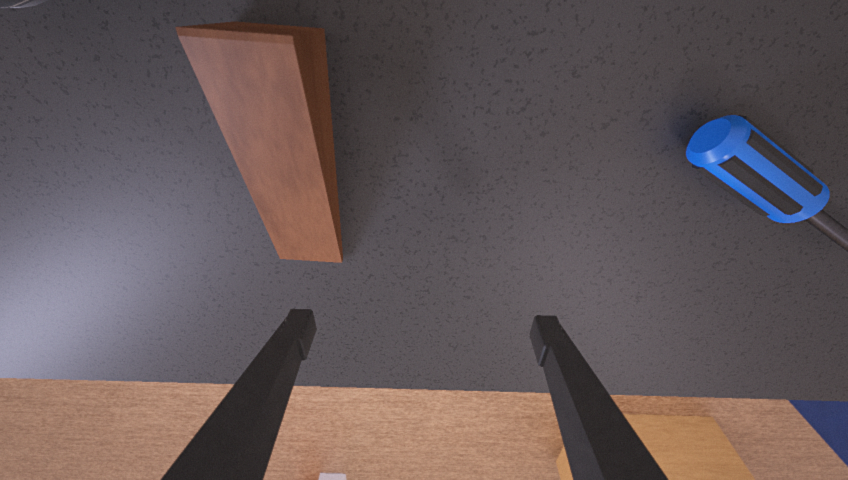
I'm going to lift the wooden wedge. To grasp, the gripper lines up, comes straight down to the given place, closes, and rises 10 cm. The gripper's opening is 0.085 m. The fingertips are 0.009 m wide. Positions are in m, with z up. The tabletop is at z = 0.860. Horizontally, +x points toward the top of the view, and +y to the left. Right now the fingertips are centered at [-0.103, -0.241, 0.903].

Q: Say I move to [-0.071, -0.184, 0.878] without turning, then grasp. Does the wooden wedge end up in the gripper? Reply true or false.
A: false

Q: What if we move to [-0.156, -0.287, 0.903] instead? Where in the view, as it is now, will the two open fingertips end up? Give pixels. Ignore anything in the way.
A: [430, 398] and [608, 403]

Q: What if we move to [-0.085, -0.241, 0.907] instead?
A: [302, 292] and [543, 299]

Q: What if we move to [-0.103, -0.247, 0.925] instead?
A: [313, 367] and [562, 374]
